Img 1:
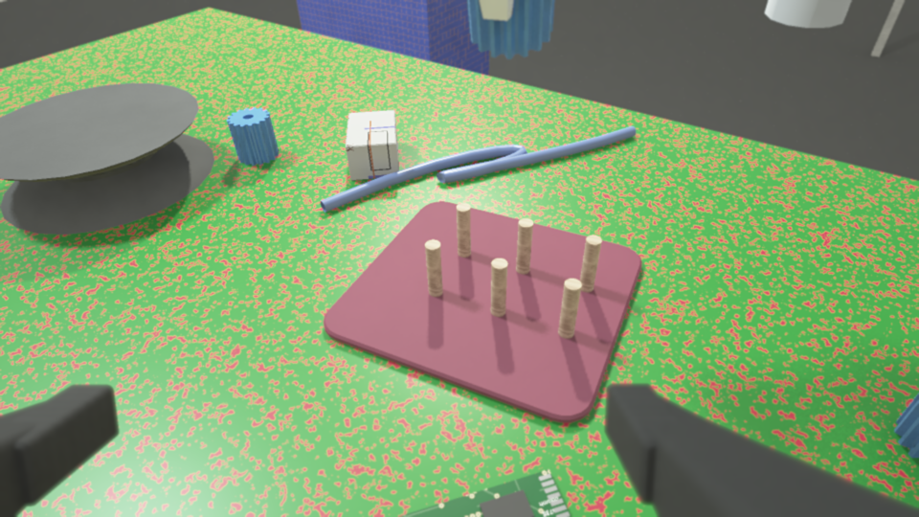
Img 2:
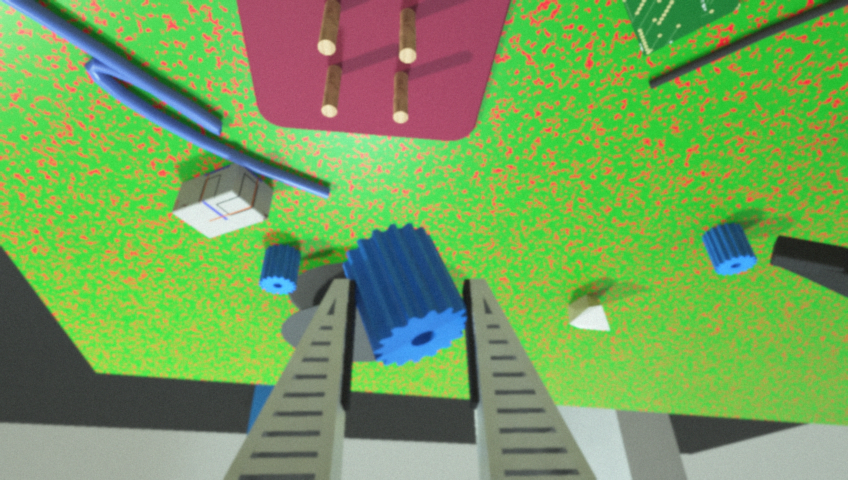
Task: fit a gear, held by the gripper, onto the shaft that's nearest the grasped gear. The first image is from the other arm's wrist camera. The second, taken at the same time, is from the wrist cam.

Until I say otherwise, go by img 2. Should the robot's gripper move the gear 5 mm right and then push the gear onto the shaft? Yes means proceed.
No. Tilt the gear's rear end 20° left and 4° to the far side, pivoting on its leading end. Then make that move, and guide it straight on.
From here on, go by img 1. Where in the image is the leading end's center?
[510, 30]
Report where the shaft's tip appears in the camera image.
[499, 263]
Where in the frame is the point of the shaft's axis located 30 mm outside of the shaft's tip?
[501, 192]
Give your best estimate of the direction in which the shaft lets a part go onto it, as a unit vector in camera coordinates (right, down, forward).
[0.02, 0.77, 0.64]
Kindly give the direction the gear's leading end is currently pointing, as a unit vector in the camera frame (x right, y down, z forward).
[0.08, 0.50, 0.86]
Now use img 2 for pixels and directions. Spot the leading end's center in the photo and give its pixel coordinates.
[387, 254]
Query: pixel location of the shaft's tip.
[407, 55]
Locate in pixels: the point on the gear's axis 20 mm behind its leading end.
[417, 323]
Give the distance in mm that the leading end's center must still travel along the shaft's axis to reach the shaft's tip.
79 mm
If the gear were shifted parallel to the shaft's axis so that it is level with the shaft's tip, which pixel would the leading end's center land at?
[393, 56]
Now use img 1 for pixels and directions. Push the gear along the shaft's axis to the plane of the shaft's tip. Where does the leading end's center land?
[503, 255]
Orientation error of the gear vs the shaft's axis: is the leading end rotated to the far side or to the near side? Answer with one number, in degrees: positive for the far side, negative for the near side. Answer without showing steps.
21
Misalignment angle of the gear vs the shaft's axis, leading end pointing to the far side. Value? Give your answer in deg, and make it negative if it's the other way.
21
